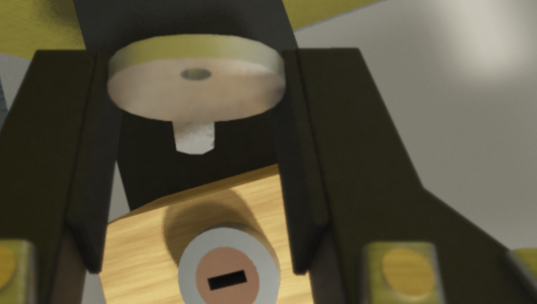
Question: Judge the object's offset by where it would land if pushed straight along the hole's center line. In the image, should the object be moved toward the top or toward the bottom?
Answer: Bottom

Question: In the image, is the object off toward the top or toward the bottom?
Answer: Top

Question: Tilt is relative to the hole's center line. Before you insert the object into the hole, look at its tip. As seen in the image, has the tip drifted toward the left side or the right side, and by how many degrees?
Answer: The left side, 12 degrees

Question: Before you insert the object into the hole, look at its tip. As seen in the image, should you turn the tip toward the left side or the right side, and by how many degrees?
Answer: The right side, 12 degrees

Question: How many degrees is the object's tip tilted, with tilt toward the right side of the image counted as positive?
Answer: -12°

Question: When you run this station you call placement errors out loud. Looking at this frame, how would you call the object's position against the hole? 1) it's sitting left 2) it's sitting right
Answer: 1

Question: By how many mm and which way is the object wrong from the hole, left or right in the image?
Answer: 5.5 mm left

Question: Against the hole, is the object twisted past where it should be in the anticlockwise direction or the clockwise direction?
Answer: clockwise

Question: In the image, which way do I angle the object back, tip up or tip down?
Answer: Tip up

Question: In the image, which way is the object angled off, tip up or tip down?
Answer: Tip down
